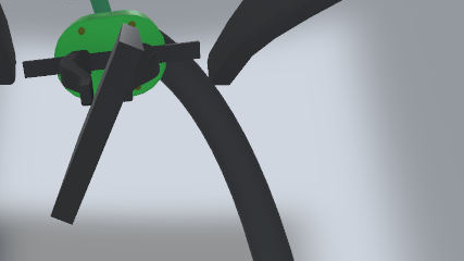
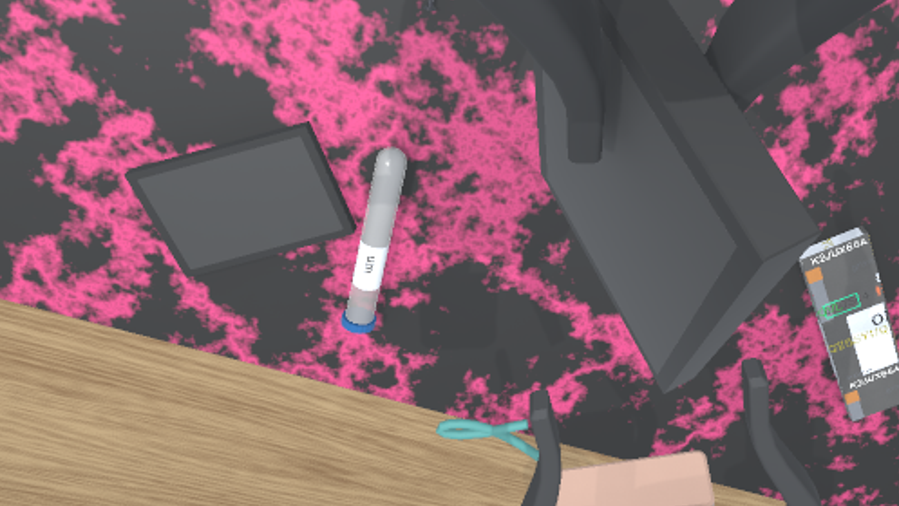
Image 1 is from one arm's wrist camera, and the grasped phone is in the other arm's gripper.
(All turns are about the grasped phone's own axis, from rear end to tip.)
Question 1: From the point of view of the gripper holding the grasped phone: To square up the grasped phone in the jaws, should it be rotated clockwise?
Yes
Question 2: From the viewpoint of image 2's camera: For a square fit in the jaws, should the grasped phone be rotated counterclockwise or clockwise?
Clockwise
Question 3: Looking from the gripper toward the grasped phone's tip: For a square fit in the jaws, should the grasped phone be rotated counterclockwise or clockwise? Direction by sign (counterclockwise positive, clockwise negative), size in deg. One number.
-28
